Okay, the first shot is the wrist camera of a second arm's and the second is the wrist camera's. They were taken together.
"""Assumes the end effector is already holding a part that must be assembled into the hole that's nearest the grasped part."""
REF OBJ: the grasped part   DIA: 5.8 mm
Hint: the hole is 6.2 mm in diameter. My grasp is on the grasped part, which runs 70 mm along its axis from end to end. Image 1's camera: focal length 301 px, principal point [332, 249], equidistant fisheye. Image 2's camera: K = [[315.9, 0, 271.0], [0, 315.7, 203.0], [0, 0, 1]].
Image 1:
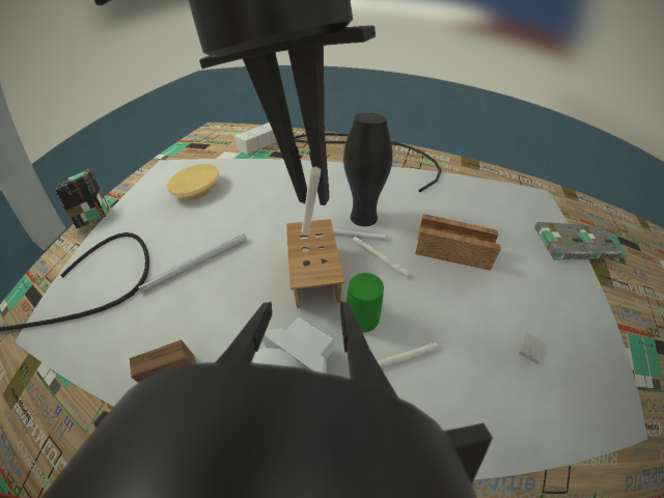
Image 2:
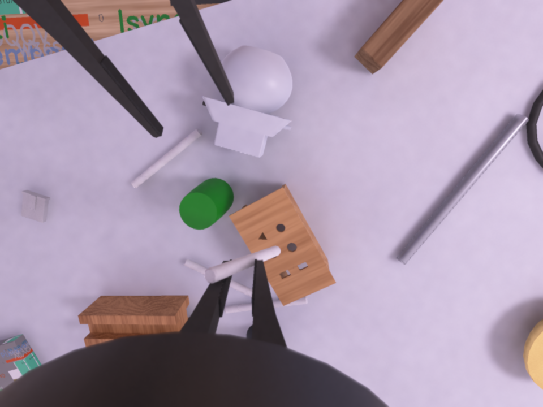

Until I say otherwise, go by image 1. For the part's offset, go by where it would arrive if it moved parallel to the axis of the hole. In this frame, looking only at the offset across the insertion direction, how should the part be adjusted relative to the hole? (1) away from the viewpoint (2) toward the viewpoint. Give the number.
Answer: 2
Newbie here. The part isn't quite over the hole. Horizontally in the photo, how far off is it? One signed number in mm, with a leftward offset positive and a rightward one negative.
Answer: -1.4 mm
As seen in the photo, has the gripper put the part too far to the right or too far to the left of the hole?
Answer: It has put it too far to the right.
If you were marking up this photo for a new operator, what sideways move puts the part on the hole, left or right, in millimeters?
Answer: Left, 1.4 mm
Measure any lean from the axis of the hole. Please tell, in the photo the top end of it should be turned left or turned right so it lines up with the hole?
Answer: left
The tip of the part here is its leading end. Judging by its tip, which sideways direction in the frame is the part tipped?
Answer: Left
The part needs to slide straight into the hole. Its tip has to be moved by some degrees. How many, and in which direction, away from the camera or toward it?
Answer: 20 degrees, toward the camera.
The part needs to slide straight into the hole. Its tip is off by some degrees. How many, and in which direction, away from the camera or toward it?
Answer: 20 degrees, away from the camera.
